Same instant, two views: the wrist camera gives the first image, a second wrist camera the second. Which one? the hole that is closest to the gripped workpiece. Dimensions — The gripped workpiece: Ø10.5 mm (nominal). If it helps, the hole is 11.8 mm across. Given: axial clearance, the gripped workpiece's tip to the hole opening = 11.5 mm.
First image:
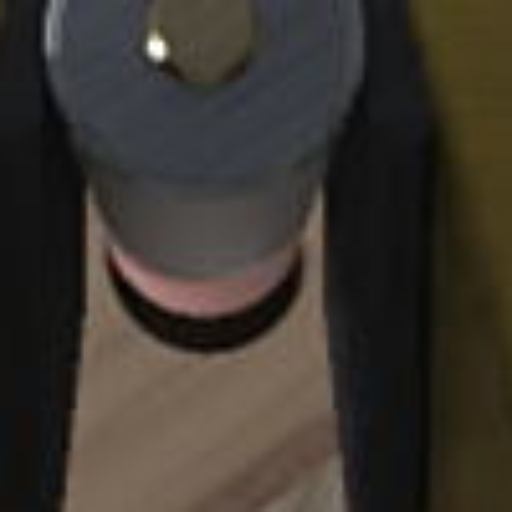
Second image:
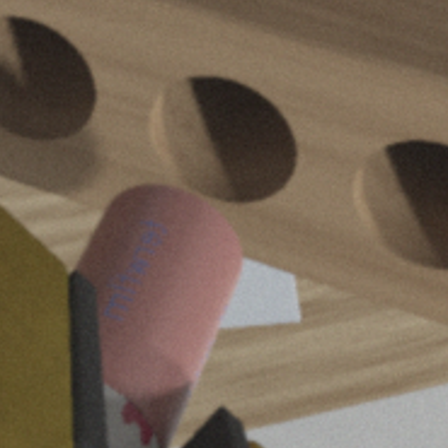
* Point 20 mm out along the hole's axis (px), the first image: (207, 198)
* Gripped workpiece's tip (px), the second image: (173, 241)
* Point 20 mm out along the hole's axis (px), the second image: (137, 318)
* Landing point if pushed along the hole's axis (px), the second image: (219, 144)
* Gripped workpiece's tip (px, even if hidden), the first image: (204, 209)
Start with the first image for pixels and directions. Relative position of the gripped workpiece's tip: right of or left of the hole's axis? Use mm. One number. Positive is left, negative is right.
0.1
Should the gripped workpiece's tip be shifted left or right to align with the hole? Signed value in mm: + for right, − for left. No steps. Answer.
0.1
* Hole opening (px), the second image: (222, 140)
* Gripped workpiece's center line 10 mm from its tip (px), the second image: (126, 339)
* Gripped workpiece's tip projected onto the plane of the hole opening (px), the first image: (204, 235)
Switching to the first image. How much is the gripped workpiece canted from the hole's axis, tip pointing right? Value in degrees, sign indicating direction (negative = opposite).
0
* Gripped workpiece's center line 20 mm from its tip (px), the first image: (204, 149)
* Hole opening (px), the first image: (207, 245)
